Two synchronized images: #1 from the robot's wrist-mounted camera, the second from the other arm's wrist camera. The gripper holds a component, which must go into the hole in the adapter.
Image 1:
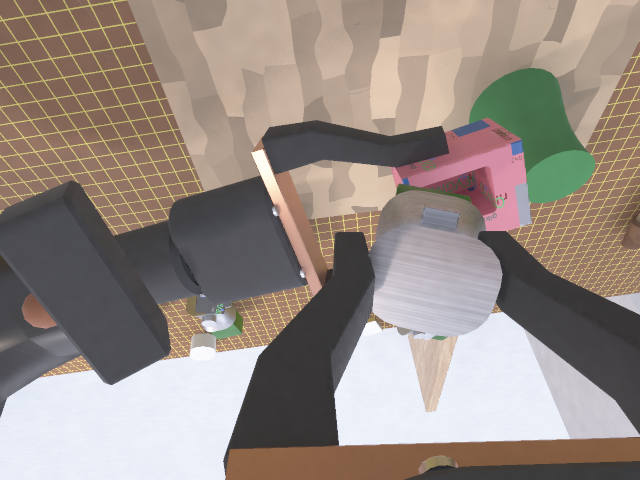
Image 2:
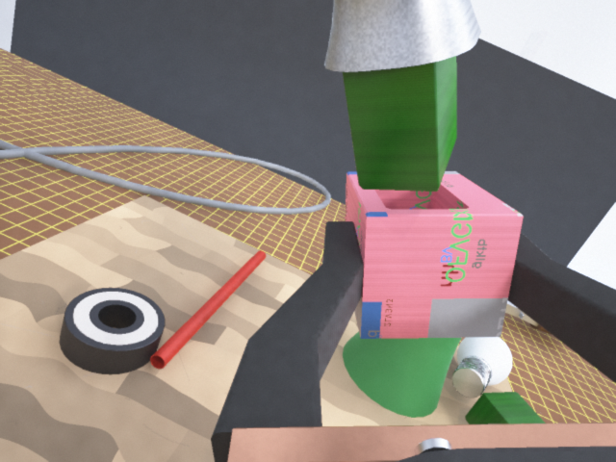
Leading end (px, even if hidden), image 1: (428, 211)
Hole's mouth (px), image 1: (457, 200)
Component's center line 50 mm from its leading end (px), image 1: (429, 268)
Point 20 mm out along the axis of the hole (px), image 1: (474, 222)
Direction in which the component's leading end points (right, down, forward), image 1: [0.22, -0.37, 0.90]
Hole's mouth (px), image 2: (414, 193)
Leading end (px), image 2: (410, 164)
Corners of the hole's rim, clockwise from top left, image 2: (368, 180), (435, 180), (471, 208), (387, 209)
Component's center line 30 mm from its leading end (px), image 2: (401, 30)
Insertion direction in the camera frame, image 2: [0.00, 0.94, 0.35]
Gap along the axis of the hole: 10.8 mm
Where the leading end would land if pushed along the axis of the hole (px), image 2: (406, 207)
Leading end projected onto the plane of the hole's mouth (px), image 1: (421, 199)
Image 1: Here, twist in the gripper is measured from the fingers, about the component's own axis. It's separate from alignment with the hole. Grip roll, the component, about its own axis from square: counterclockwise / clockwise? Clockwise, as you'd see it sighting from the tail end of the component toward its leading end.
Clockwise
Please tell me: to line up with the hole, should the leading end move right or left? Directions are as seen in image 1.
Right
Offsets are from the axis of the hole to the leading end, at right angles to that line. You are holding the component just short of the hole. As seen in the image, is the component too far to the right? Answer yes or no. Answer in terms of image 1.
No
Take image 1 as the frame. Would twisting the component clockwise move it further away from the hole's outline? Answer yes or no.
Yes
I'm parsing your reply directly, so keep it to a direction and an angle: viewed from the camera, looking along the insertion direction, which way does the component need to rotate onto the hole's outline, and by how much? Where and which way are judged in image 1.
counterclockwise 25.9°
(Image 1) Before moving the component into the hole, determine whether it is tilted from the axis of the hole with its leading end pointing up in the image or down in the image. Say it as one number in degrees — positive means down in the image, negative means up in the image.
6.6
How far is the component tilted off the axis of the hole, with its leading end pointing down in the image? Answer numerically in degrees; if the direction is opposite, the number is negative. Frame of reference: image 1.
6.6
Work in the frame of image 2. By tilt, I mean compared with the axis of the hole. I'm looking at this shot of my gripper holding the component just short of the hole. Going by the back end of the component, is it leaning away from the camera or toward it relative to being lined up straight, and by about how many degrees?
Toward the camera, 14.5°
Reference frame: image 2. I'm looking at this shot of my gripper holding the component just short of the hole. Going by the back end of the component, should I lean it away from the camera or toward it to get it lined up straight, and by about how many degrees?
Away from the camera, 14.5°
